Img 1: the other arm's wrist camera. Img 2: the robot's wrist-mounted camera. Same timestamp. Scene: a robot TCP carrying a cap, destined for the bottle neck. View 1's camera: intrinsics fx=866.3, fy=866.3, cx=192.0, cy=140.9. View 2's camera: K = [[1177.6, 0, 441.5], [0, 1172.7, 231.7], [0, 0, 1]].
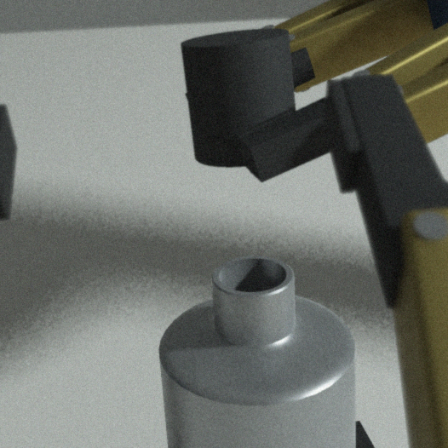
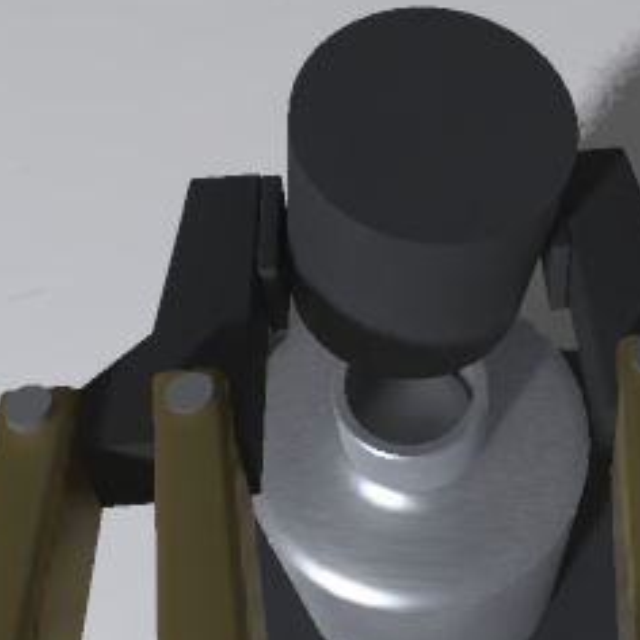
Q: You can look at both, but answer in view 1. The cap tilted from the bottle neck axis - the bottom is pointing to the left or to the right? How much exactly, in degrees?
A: 3 deg right
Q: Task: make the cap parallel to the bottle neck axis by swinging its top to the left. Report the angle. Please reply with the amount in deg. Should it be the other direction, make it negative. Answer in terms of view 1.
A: -3
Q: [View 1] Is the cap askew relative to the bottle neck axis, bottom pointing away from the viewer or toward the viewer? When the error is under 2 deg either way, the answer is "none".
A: Toward
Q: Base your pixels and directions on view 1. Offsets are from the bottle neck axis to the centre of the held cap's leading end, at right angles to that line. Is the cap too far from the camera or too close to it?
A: Too far from the camera, by 1.3 mm.
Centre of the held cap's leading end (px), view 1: [247, 152]
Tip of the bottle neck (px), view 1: [252, 274]
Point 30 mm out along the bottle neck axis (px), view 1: [247, 178]
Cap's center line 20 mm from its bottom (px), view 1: [239, 80]
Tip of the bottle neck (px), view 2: [409, 382]
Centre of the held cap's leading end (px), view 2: [407, 271]
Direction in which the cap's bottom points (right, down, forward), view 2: [-0.11, 0.50, 0.86]
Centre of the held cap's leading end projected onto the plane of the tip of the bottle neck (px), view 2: [417, 385]
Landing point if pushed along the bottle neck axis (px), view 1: [252, 272]
